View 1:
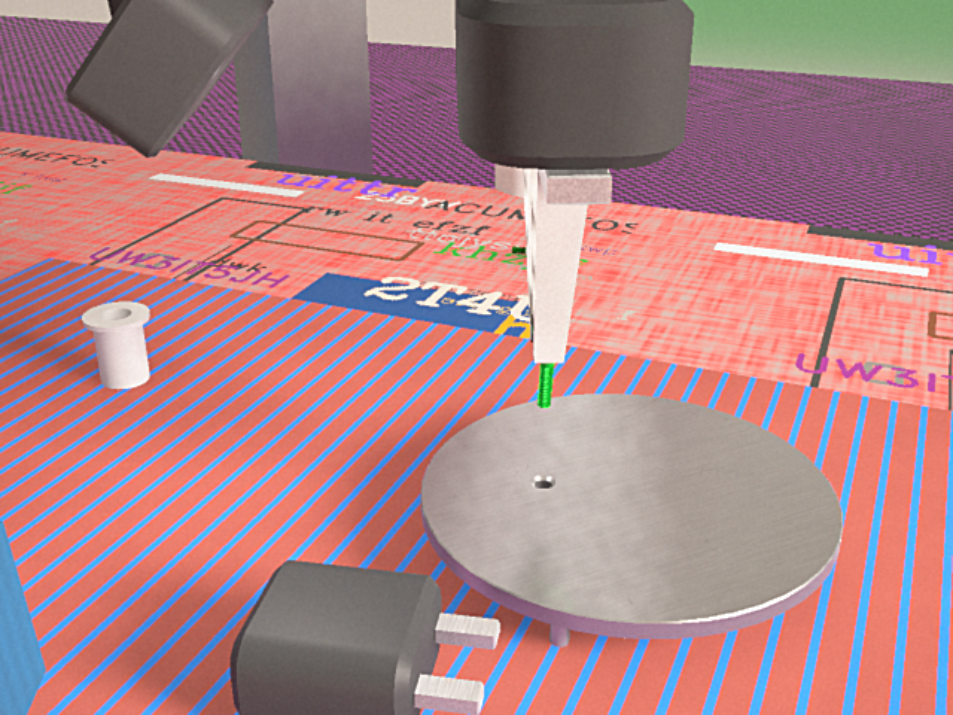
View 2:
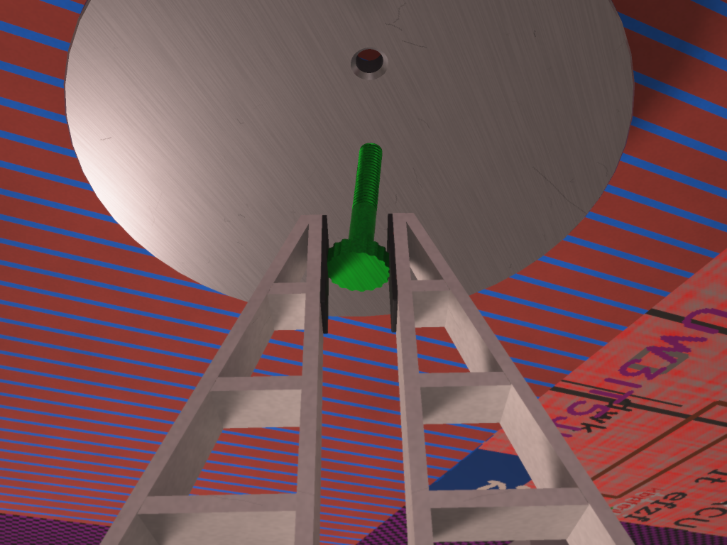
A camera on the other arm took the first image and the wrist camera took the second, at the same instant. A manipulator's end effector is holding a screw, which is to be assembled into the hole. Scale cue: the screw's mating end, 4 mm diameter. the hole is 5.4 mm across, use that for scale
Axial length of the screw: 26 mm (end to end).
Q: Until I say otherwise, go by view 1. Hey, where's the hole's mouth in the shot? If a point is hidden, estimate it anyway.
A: (543, 482)
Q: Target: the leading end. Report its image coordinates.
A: (543, 404)
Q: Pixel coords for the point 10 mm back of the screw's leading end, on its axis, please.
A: (546, 374)
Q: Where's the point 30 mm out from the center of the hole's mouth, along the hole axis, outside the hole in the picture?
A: (546, 390)
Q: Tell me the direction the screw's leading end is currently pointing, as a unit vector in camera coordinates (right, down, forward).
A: [-0.04, 0.85, 0.52]
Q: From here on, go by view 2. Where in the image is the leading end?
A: (371, 150)
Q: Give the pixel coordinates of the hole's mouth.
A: (369, 64)
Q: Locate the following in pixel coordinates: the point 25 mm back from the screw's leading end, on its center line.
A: (357, 268)
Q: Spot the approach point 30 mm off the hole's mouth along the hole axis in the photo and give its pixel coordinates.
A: (374, 171)
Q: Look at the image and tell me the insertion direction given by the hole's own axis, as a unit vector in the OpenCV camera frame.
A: [-0.02, -0.77, 0.63]
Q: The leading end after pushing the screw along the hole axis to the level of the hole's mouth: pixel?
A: (367, 61)
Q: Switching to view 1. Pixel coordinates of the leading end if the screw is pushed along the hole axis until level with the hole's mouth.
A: (541, 482)
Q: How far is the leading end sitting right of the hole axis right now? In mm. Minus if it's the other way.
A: -0.5
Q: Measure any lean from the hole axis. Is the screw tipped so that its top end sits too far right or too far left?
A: right
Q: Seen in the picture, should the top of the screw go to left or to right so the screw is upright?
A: left
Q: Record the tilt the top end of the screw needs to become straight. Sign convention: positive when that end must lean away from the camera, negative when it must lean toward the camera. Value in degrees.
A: 6°
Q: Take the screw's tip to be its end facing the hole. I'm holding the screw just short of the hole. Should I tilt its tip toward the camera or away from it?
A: Toward the camera.
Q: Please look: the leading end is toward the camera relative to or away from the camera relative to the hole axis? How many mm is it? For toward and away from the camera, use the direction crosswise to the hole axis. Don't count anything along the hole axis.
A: toward, 0.4 mm
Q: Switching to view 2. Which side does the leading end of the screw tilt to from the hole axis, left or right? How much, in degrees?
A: right, 6°
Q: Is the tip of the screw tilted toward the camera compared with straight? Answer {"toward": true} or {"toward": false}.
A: {"toward": true}
